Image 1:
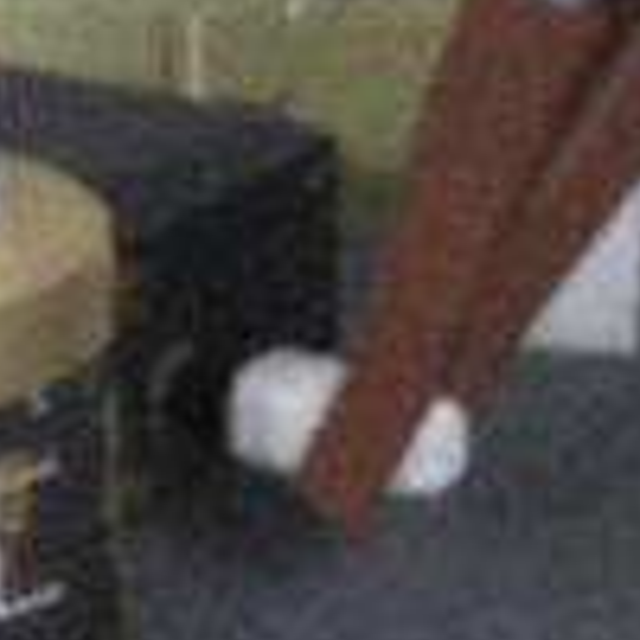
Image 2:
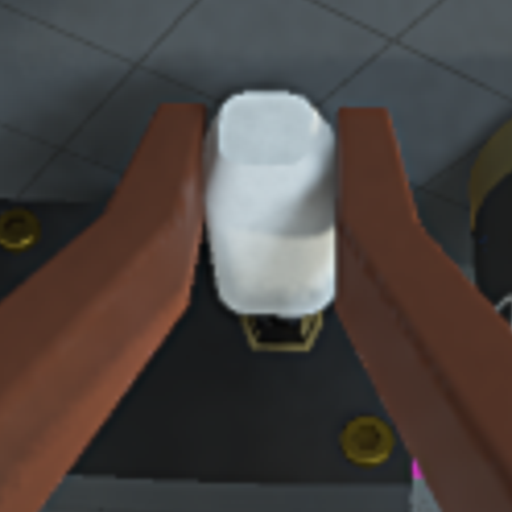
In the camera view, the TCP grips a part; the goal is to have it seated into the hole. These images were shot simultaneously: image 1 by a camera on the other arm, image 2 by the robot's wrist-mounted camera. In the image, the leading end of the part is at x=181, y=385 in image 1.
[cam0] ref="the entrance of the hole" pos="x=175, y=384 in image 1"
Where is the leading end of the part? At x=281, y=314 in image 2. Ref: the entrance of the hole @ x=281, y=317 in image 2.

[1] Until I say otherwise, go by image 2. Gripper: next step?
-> It's lined up and straight, so slide it straight in.
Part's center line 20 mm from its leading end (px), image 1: x=310, y=417
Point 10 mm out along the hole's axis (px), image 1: x=238, y=401
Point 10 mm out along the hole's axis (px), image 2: x=279, y=279
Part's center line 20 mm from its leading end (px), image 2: x=274, y=233
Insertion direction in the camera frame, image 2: [-0.02, 0.65, 0.76]
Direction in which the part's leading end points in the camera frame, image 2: [-0.02, 0.65, 0.76]
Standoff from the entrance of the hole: 1.1 mm
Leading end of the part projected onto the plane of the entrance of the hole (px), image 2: x=281, y=318
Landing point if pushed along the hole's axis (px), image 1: x=175, y=383
